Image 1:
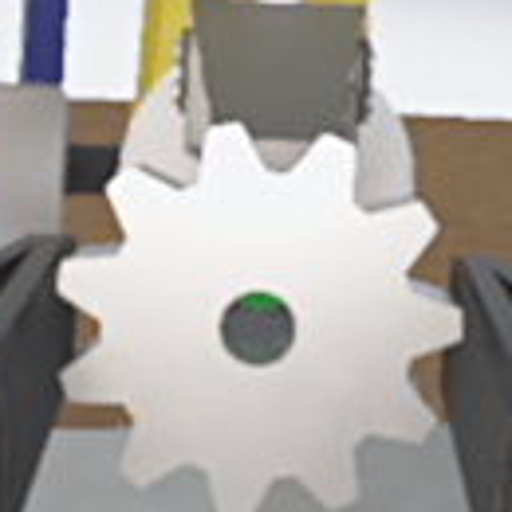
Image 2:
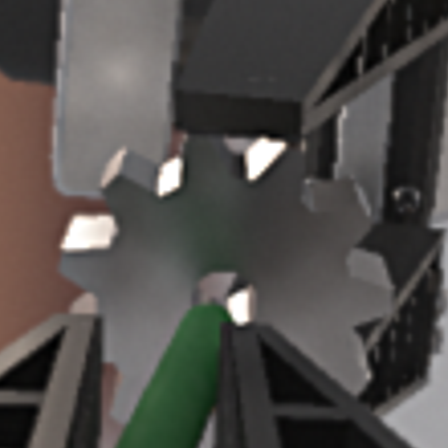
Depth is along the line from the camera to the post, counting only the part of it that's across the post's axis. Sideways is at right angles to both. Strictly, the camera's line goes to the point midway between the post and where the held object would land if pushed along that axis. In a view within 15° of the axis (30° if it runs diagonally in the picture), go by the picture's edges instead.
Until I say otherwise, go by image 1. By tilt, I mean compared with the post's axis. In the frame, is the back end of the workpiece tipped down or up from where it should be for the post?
up
